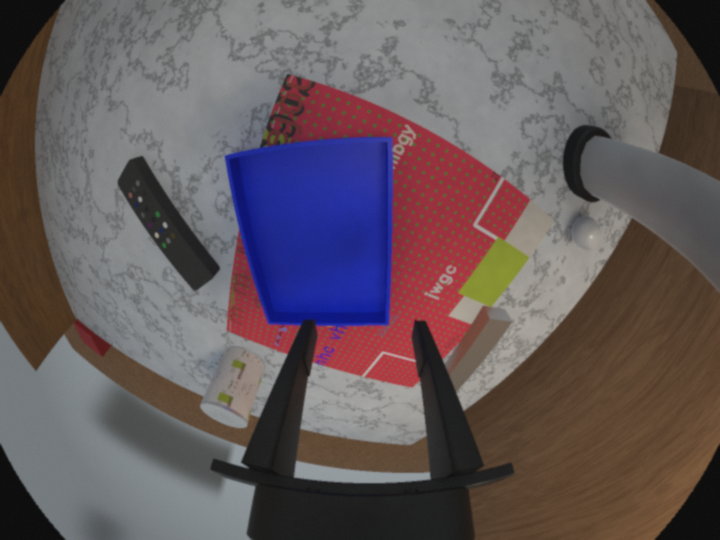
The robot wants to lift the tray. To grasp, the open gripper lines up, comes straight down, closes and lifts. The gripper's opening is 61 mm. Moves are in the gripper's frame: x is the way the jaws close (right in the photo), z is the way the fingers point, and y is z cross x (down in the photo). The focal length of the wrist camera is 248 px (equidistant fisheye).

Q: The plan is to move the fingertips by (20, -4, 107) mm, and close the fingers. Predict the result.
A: It's held firmly, and lifts cleanly.

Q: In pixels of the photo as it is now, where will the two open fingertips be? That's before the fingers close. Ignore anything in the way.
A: (354, 246) and (416, 246)

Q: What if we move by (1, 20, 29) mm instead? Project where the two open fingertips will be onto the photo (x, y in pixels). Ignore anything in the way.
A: (327, 319) and (406, 320)

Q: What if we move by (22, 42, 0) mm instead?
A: (352, 367) and (432, 365)

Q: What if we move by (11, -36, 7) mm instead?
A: (330, 273) and (436, 274)

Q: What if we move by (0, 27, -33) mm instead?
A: (314, 394) and (412, 395)
